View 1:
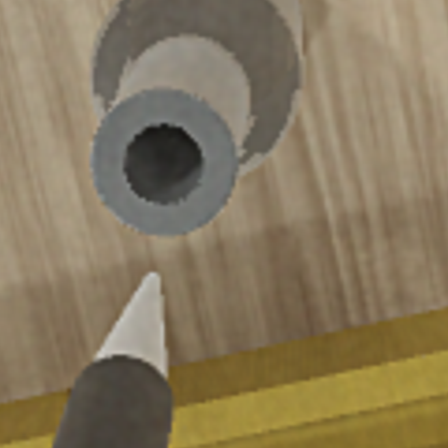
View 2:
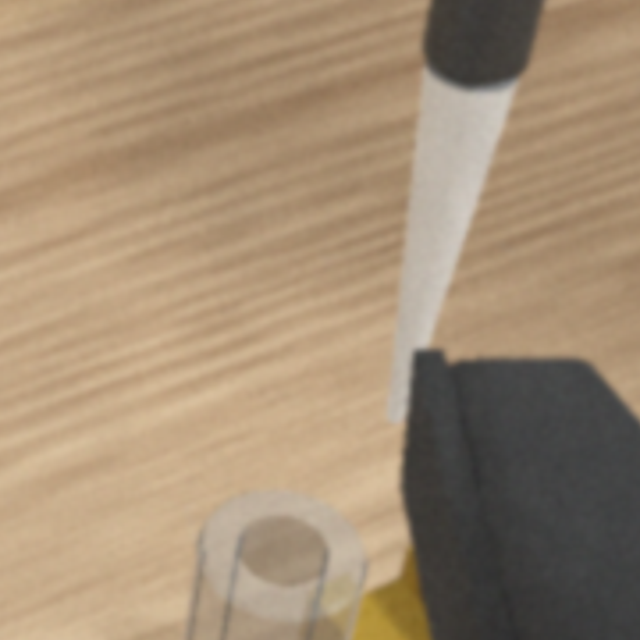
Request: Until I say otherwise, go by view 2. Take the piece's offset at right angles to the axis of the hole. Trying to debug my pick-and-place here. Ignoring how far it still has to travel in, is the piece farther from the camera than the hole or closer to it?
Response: Farther

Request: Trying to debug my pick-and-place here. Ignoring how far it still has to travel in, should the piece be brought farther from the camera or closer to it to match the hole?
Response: Closer

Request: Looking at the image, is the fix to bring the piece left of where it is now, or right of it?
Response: The fix is to bring it left.

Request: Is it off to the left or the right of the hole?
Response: right
